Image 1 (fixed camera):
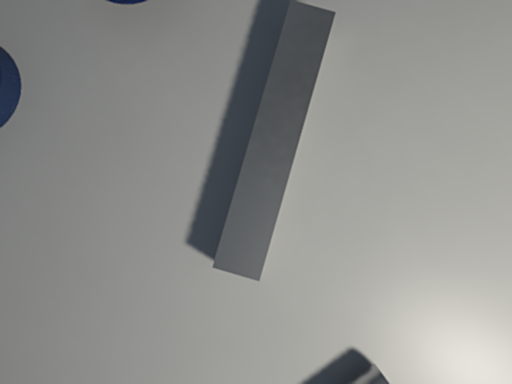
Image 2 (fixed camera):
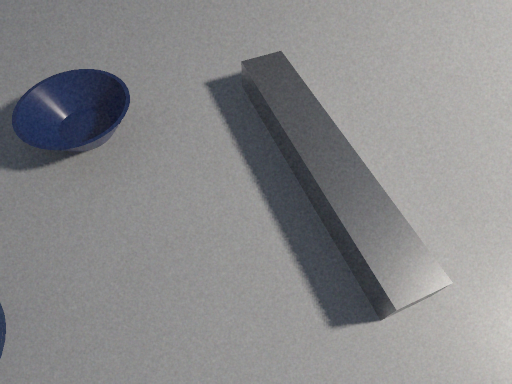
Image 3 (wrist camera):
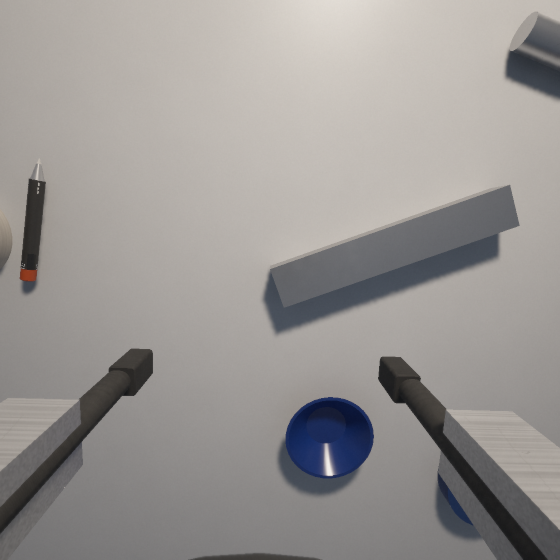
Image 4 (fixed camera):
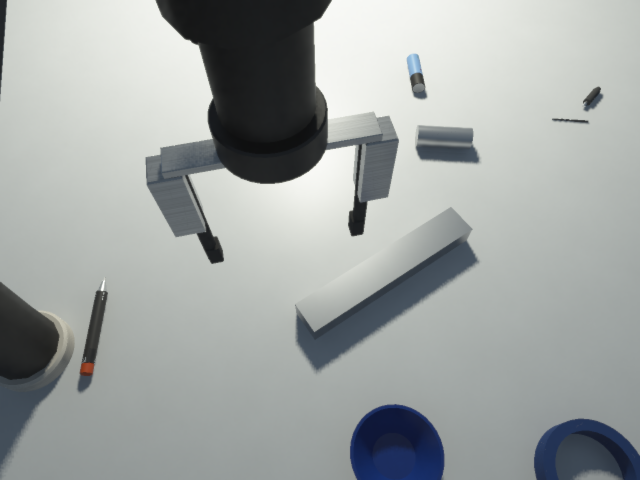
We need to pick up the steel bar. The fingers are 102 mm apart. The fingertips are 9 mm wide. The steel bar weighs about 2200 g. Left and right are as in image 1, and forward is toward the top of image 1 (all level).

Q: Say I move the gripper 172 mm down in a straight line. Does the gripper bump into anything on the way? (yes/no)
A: no
